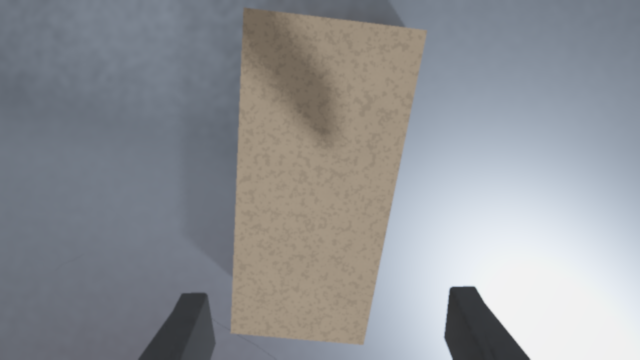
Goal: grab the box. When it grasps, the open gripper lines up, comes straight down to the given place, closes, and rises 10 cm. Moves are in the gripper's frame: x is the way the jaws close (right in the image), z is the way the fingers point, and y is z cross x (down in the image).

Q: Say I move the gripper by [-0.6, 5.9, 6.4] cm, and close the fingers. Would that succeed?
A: No

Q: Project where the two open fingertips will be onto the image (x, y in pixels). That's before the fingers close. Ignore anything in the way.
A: [250, 322] and [383, 319]
